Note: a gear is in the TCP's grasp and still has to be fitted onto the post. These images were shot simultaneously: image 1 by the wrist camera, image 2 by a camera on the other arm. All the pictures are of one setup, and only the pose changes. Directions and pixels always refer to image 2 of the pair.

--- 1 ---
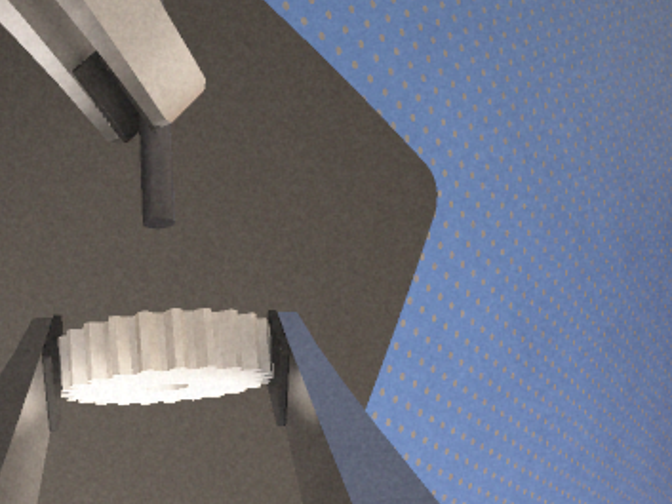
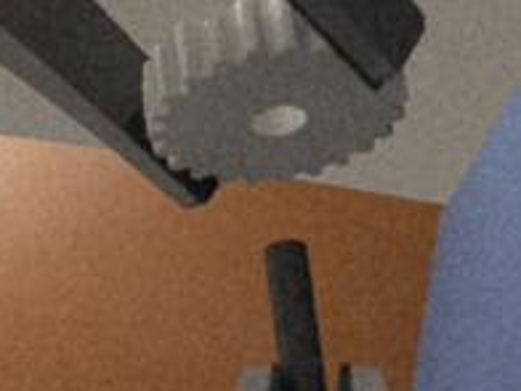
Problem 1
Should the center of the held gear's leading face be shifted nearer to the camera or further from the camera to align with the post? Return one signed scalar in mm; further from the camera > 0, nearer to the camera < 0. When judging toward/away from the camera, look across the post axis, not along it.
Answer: -1.5

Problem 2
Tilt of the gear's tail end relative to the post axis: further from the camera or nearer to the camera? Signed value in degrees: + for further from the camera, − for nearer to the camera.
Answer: +1.9

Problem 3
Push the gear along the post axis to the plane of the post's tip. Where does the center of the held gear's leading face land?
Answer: (297, 250)

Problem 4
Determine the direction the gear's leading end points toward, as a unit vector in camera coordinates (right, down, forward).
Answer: [0.16, 0.95, -0.27]

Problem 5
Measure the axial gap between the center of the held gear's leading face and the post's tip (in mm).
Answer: 21.6 mm

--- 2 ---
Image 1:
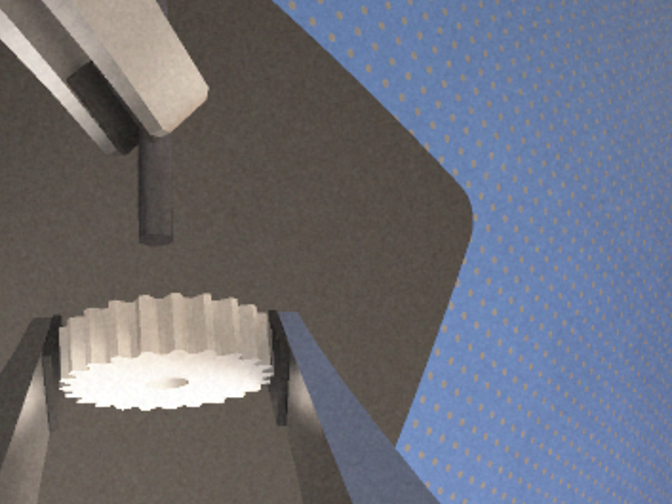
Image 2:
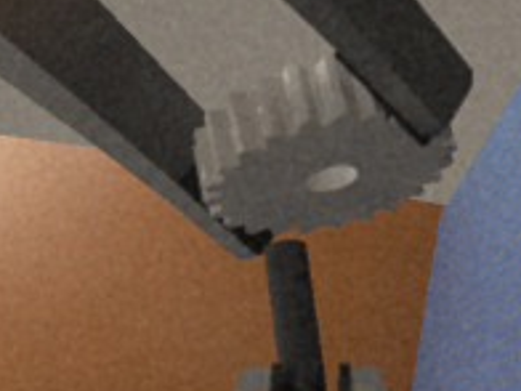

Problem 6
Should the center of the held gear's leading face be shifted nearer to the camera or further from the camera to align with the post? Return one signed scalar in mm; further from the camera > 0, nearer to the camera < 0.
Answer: -8.5

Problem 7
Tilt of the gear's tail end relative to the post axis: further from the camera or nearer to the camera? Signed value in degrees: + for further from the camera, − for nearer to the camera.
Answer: -0.9

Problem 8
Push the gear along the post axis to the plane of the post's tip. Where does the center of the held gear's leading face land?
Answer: (344, 262)

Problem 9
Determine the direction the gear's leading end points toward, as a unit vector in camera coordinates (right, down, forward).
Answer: [0.21, 0.95, -0.22]

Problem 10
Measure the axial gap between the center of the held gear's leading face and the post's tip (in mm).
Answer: 14.1 mm

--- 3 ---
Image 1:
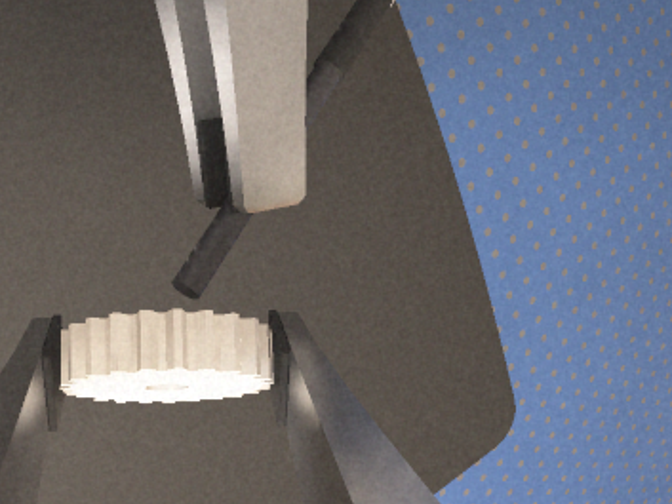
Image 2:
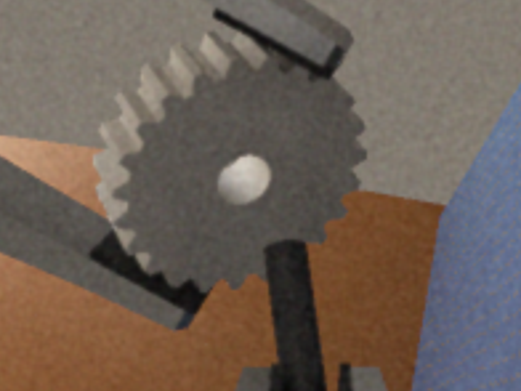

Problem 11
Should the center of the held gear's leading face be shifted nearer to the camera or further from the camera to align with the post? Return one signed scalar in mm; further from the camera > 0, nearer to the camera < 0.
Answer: +1.2

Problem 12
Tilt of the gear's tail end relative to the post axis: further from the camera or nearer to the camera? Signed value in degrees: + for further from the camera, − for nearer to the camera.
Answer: +28.2

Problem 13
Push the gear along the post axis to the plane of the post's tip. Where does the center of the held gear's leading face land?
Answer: (252, 249)

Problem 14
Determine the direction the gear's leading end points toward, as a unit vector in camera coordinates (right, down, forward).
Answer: [0.41, 0.66, -0.63]

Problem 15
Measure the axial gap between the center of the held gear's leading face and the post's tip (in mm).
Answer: 11.0 mm

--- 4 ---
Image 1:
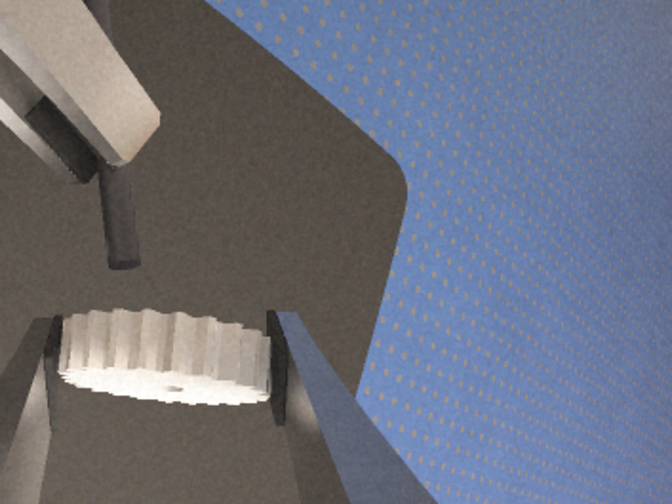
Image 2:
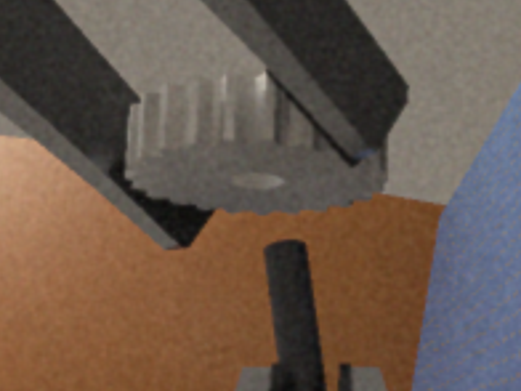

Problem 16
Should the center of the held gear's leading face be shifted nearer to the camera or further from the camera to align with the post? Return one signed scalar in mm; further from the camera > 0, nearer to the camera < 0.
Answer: -6.0

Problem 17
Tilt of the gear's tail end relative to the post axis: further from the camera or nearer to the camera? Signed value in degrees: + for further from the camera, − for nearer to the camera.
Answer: -9.5

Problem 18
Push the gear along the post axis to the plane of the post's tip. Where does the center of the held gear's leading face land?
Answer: (267, 266)

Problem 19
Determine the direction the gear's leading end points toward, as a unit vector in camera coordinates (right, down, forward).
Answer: [-0.02, 1.00, -0.07]

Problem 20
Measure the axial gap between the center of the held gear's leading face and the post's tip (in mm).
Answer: 14.3 mm

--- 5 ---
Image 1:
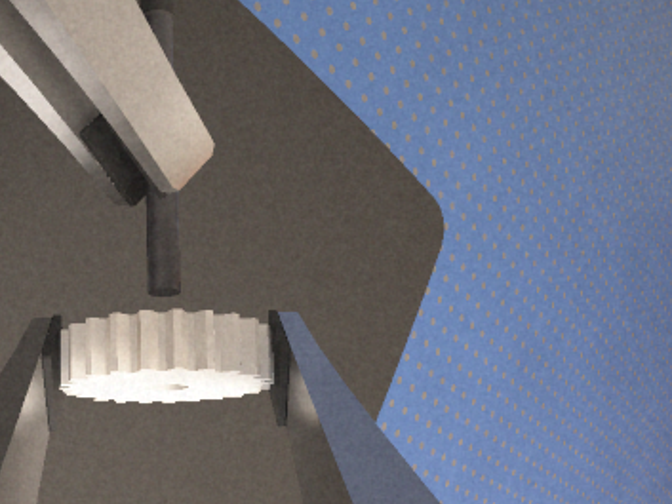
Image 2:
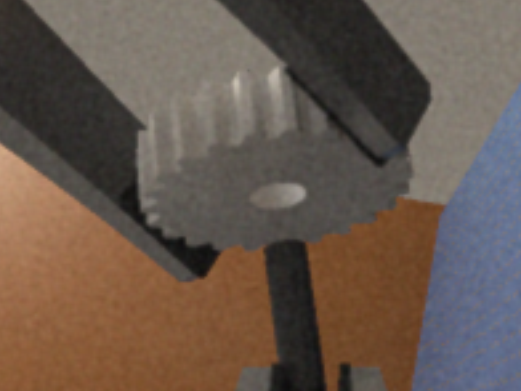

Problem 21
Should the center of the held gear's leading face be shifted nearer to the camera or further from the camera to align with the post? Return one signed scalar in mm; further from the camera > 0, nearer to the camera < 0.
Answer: 0.0

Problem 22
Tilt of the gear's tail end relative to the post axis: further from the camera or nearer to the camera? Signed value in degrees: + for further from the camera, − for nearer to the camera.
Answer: 0.0

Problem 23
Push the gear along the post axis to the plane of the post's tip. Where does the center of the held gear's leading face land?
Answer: (285, 248)

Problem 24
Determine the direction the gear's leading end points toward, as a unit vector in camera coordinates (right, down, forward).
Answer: [0.13, 0.96, -0.23]

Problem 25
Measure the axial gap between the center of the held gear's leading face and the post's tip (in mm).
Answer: 8.4 mm

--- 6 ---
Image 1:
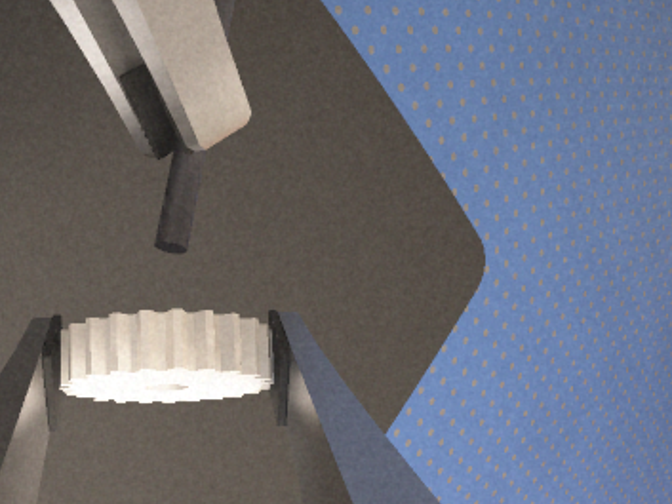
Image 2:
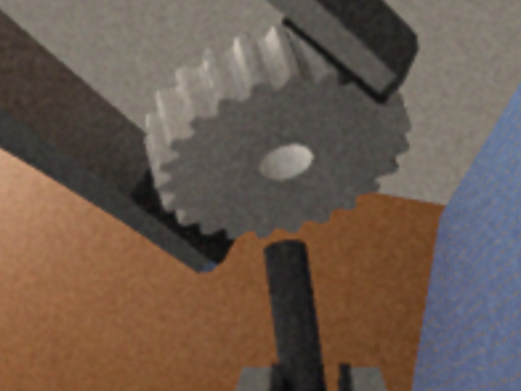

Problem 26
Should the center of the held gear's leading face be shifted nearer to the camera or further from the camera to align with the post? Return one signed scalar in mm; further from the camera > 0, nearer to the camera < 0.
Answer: -4.2

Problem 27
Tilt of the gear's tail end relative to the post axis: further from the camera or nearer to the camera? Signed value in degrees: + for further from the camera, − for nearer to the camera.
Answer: +8.9

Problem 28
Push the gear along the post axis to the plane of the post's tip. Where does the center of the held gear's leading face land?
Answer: (299, 257)

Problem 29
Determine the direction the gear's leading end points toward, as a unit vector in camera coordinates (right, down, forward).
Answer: [0.26, 0.89, -0.38]

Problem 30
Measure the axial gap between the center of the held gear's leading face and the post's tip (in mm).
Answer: 15.8 mm
